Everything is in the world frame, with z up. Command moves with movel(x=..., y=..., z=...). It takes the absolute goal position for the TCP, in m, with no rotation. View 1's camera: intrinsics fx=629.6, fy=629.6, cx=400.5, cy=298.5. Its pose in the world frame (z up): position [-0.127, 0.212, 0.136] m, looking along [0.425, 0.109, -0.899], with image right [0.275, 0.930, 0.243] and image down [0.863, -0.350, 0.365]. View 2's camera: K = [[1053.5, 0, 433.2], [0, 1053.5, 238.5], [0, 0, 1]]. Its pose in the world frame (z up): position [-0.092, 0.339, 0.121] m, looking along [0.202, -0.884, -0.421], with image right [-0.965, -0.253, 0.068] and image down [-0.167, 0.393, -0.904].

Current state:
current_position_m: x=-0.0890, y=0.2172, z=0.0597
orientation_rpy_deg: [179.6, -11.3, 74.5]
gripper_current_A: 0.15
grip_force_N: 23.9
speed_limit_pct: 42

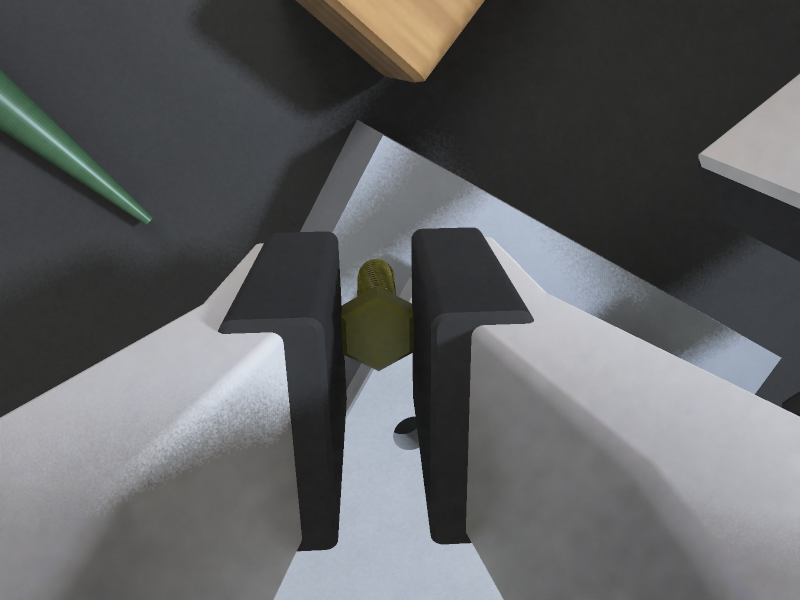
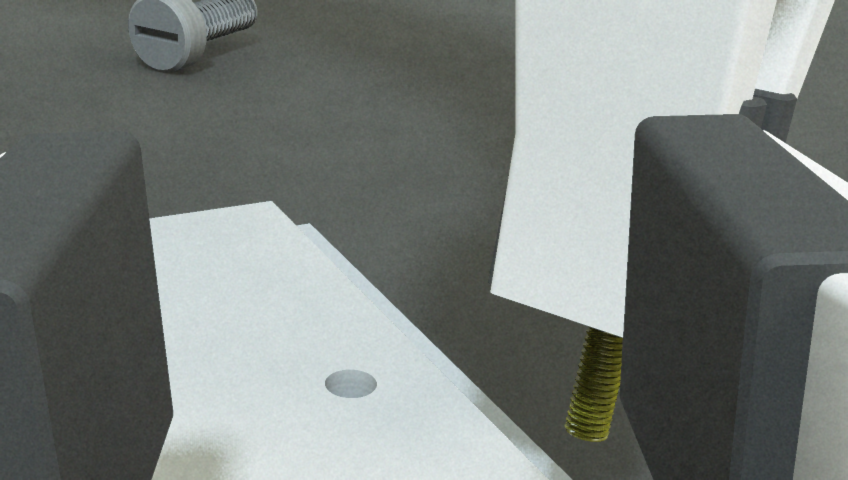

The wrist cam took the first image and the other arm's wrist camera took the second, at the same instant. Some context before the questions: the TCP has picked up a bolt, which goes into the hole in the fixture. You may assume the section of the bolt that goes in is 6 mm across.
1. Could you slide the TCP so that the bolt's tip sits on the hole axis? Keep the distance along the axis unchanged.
movel(x=-0.0553, y=0.2144, z=0.0597)
